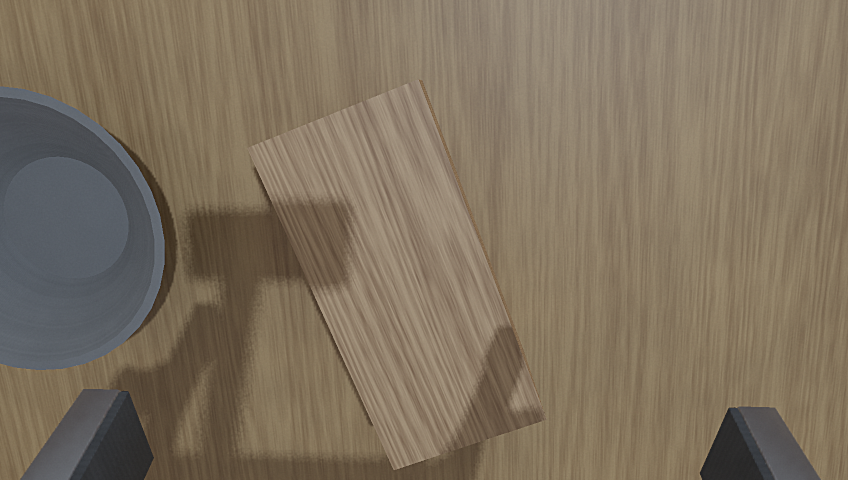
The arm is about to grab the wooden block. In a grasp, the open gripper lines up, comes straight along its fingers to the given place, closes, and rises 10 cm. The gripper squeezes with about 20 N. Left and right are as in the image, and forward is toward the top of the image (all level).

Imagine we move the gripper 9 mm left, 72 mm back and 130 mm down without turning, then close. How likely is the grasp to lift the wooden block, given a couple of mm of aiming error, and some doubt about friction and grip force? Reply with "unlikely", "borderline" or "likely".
unlikely
